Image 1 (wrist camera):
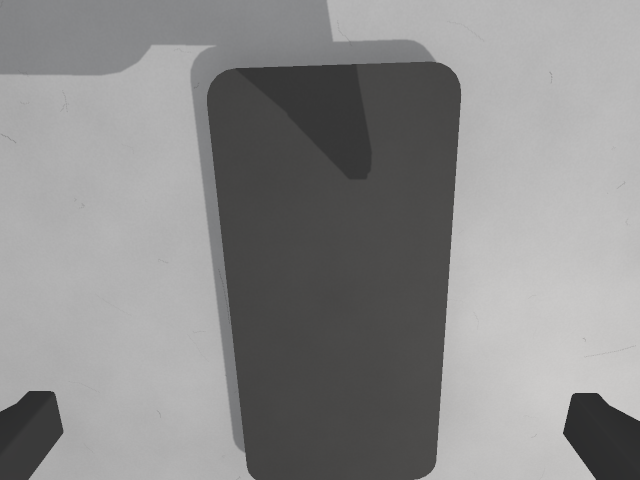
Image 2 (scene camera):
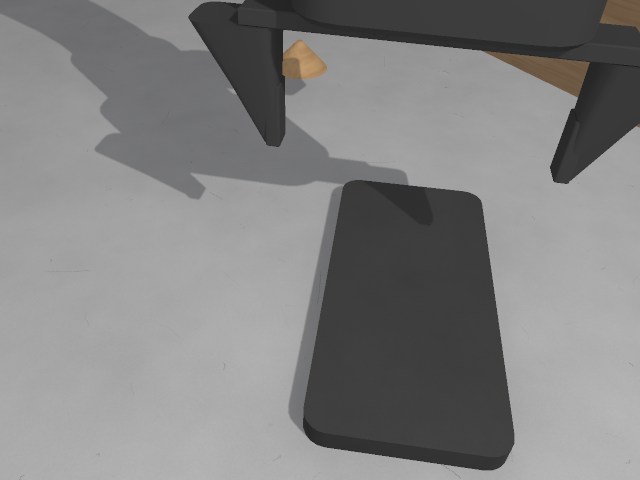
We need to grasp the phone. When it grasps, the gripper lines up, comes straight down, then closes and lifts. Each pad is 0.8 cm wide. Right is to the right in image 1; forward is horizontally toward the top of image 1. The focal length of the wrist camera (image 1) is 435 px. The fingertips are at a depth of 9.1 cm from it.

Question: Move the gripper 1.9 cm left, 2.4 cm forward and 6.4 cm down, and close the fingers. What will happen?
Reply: A finger hits the phone on the way in.

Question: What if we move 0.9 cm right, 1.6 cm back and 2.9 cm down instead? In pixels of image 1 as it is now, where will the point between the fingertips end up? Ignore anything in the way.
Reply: [348, 386]

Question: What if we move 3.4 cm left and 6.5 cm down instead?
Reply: [218, 283]

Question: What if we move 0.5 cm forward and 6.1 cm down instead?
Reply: [315, 274]

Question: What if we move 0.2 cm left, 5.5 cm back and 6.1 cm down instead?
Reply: [312, 420]
